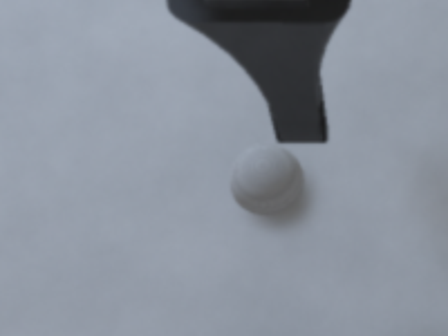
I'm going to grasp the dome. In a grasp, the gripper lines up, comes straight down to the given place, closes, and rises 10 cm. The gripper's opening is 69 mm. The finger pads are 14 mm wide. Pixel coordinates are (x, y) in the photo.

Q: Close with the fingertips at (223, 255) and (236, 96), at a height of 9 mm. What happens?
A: It slips out of the fingers as they lift.
